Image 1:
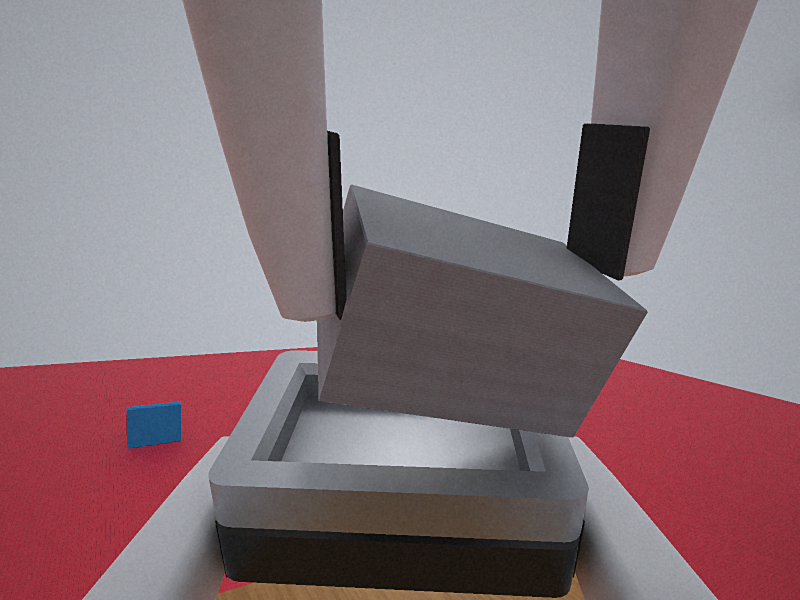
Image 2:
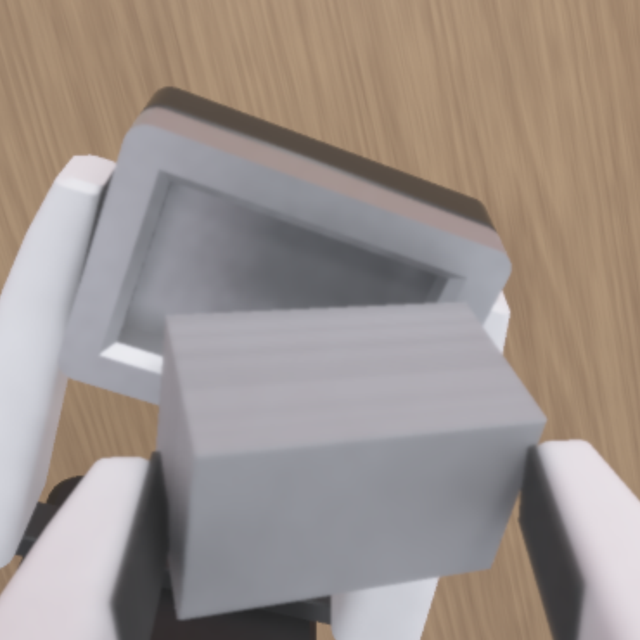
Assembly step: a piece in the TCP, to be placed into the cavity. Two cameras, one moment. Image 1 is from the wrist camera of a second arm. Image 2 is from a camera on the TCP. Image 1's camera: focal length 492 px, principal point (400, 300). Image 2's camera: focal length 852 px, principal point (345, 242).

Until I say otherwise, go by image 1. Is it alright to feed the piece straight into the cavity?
Not yet. Swing the piece's rear end 18 degrees left and 2 degrees away from the camera, pivoting on its leading end. Roll it 13 degrees clockwise, as seen from its rear end. Shift the piece 6.6 mm left and 3.5 mm away from the camera. Then slide it straight in.
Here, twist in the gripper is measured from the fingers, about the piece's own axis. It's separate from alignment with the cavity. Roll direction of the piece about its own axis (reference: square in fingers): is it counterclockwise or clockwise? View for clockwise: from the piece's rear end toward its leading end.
Clockwise
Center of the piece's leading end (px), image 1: (435, 369)
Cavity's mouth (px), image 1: (401, 407)
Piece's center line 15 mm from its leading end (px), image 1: (463, 301)
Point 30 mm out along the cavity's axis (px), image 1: (401, 269)
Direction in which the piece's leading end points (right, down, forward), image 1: [-0.30, 0.86, 0.40]
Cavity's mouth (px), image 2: (280, 317)
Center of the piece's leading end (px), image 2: (310, 384)
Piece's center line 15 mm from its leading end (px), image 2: (337, 455)
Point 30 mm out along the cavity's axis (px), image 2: (270, 430)
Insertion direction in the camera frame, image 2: [-0.03, -0.42, 0.91]
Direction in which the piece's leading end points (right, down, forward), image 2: [-0.29, -0.53, 0.80]
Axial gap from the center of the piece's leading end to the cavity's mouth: 11.3 mm
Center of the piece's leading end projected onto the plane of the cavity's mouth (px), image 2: (310, 346)
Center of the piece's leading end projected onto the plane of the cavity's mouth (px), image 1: (433, 418)
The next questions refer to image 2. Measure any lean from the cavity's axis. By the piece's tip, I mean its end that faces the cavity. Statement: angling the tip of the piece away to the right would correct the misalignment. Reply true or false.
true
